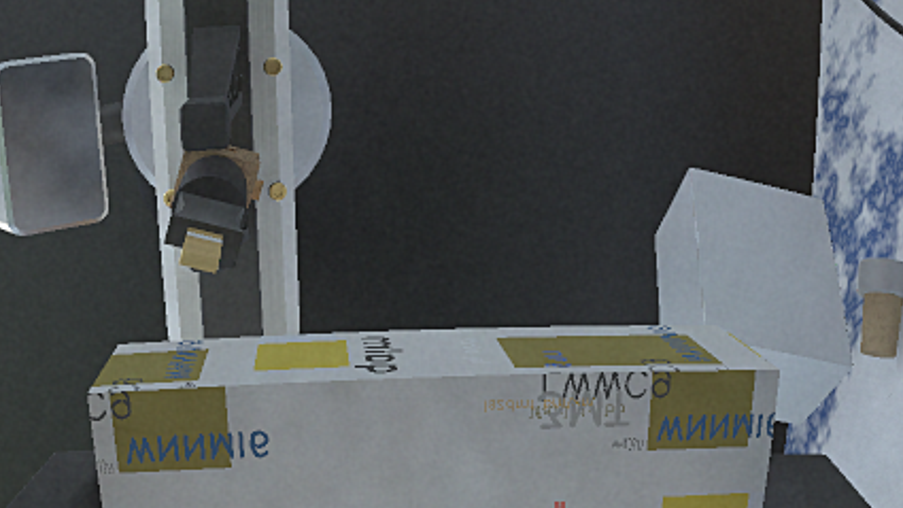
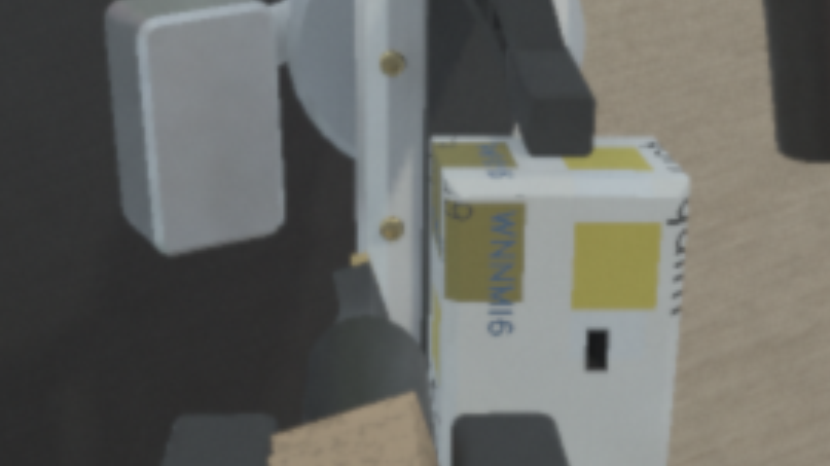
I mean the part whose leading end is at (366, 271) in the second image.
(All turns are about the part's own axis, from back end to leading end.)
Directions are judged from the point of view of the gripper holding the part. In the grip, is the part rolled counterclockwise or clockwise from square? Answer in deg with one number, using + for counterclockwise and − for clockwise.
18
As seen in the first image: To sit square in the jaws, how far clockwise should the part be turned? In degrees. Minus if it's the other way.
-18
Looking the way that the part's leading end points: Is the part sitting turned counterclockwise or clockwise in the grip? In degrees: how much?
Counterclockwise, 18 degrees
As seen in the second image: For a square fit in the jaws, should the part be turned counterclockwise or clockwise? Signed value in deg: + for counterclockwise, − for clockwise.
-18
